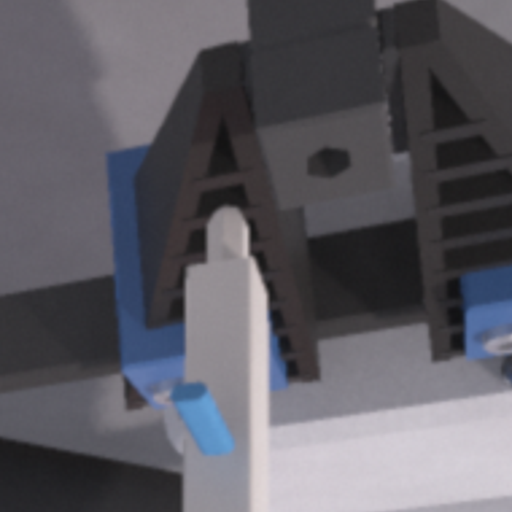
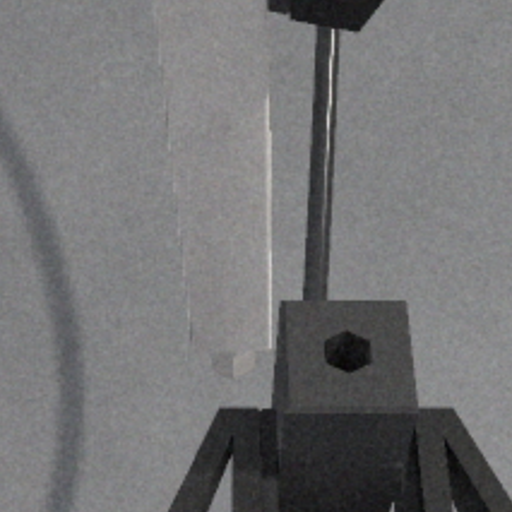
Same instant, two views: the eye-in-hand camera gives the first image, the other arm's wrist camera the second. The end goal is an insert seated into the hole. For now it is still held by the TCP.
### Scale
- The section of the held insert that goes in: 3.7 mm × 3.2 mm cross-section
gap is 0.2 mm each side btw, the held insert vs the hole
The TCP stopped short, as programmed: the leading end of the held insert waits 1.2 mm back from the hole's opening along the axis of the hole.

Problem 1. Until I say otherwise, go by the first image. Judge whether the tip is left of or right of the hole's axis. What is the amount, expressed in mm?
Left, 9 mm

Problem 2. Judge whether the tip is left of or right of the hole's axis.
Left

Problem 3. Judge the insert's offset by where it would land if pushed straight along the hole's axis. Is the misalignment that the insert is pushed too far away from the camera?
Yes

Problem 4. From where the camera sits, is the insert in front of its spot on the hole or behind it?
behind

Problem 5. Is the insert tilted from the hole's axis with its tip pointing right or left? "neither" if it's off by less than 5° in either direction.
neither

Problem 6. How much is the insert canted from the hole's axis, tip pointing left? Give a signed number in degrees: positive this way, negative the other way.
-3
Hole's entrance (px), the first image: (328, 163)
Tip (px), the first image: (228, 214)
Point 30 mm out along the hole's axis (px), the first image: (357, 493)
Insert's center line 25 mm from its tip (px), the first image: (226, 478)
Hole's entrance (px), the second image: (347, 351)
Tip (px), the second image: (233, 369)
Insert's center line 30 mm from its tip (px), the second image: (214, 50)
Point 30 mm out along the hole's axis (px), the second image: (403, 36)
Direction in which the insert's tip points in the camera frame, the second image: [0.05, 0.51, 0.86]
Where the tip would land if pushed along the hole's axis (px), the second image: (233, 378)
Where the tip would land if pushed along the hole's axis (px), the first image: (227, 202)
